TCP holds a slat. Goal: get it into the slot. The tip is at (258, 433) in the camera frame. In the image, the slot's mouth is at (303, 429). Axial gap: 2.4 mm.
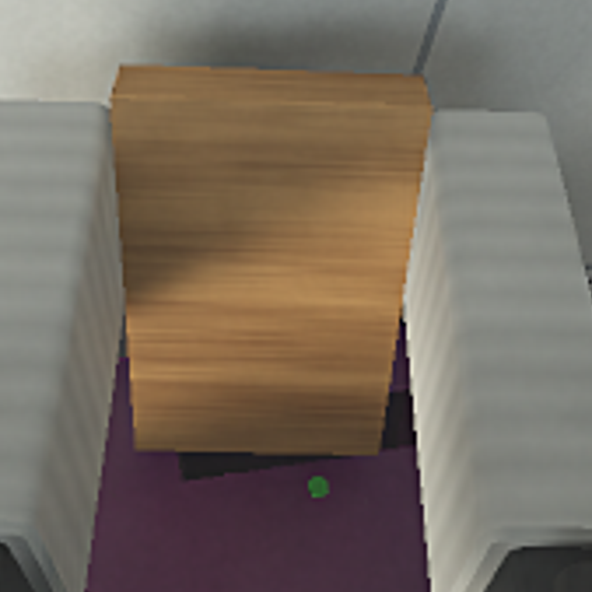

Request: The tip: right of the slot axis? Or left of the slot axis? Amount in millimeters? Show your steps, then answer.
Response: Tip at (258, 433), slot at (303, 429)
Gap along the axis ≈ 2.4 mm
Pushed straight in, it lands at (256, 446)
Its miss has a component of 44.2 px left
Scale that way ≈ 9.69 px/mm
Offset = 44.2 / 9.69 = 4.6 mm
Answer: left, 4.6 mm
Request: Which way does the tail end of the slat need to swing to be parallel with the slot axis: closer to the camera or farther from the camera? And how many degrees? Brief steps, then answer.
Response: If it were straight, the slat would be seen about 32° from end-on
It's seen about 39° from end-on
Its tail end leans 39 - 32 = 7° farther from the camera, so its tip points closer to the camera
Answer: closer, 7 degrees
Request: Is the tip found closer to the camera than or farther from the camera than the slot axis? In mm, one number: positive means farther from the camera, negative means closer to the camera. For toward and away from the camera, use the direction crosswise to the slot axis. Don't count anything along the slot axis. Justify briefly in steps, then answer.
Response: Tip at (258, 433), slot at (303, 429)
Gap along the axis ≈ 2.4 mm
Pushed straight in, it lands at (256, 446)
Its miss has a component of 23.1 px closer to the camera
Scale that way ≈ 8.63 px/mm
Offset = 23.1 / 8.63 = 2.7 mm
Answer: -2.7
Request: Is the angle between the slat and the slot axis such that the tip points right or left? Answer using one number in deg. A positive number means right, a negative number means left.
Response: +3
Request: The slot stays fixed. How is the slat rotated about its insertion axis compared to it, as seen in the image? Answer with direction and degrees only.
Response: clockwise 12 degrees
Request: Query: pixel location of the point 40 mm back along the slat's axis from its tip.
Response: (272, 88)
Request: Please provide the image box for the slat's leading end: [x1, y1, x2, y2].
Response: [135, 410, 378, 456]
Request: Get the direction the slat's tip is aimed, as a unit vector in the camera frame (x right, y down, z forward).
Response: [-0.05, 0.83, 0.56]
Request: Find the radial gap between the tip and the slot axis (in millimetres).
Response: 5.3 mm
